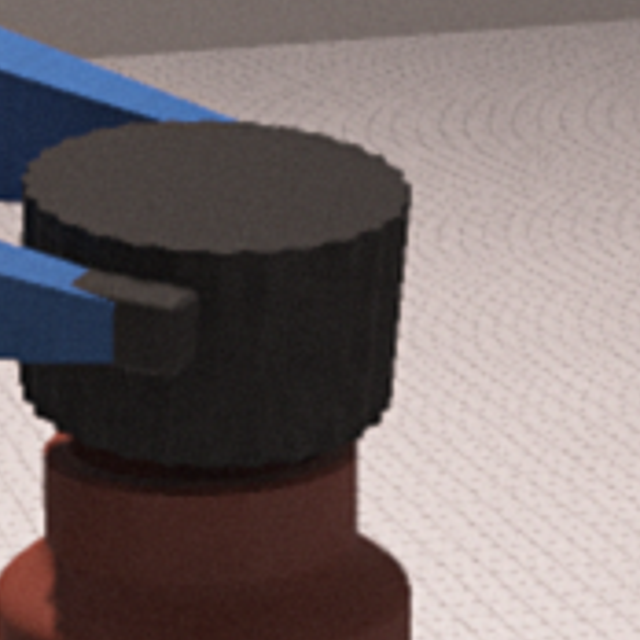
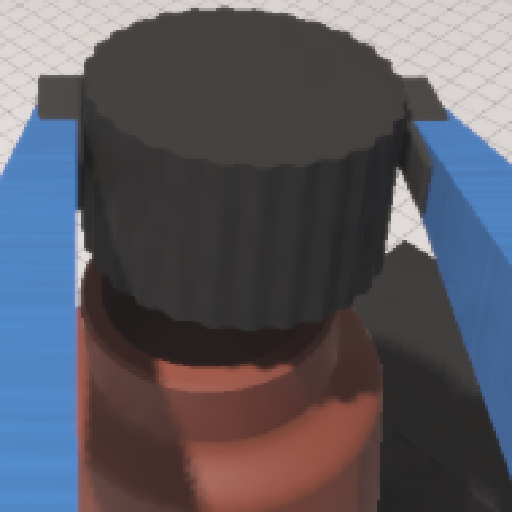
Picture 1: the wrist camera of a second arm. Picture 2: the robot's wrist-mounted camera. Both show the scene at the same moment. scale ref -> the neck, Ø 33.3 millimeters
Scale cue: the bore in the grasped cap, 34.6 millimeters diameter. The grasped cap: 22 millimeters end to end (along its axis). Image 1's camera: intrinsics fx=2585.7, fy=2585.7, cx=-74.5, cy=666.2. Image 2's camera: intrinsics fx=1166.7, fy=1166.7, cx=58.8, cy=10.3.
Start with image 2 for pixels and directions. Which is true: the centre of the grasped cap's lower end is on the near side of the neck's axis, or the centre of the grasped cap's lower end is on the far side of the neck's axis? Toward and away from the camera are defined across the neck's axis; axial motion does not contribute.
Far side
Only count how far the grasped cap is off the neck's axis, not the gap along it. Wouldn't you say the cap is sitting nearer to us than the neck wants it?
No
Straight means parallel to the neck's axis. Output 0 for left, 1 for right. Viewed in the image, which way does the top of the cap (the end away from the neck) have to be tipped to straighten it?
0
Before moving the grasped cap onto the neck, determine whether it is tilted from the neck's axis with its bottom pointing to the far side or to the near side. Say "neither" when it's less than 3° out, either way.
Near side
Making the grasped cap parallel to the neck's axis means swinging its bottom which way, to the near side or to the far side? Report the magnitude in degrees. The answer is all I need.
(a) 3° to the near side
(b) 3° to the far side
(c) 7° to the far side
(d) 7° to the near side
c
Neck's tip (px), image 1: (199, 441)
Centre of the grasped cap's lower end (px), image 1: (204, 386)
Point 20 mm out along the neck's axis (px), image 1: (197, 254)
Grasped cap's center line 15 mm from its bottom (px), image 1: (212, 248)
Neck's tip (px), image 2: (206, 283)
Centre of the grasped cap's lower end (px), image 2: (230, 228)
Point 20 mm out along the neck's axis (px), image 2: (198, 165)
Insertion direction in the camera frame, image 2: [0.12, 0.84, 0.54]
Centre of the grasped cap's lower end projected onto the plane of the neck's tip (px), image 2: (232, 268)
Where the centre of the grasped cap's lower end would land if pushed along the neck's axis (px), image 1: (205, 453)
